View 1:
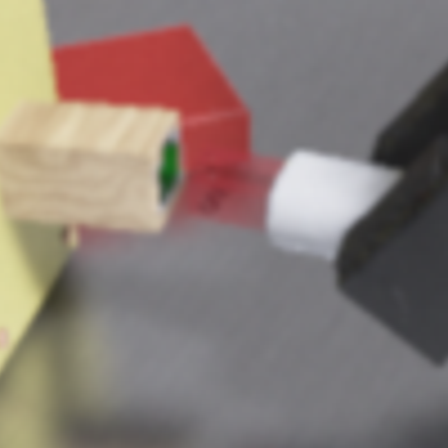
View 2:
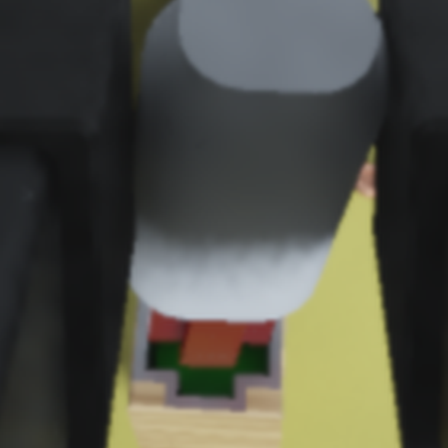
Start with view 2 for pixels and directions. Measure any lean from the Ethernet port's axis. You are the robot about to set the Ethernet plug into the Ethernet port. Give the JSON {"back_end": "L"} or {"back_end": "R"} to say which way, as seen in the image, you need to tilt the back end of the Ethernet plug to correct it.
{"back_end": "L"}
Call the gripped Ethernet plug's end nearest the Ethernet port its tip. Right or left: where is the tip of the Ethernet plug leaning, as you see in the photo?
left
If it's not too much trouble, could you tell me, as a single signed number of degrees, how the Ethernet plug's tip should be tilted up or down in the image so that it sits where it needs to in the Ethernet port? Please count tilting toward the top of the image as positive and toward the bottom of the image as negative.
+3°
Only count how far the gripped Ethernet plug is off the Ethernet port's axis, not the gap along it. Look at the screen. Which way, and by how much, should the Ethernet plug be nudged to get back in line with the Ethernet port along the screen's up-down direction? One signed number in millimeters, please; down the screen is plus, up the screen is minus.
+1 mm
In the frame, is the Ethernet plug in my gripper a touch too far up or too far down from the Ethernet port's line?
up
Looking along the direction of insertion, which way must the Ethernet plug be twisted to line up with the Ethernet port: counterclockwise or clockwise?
clockwise
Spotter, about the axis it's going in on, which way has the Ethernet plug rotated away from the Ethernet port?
Counterclockwise
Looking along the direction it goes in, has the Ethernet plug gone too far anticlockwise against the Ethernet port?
Yes
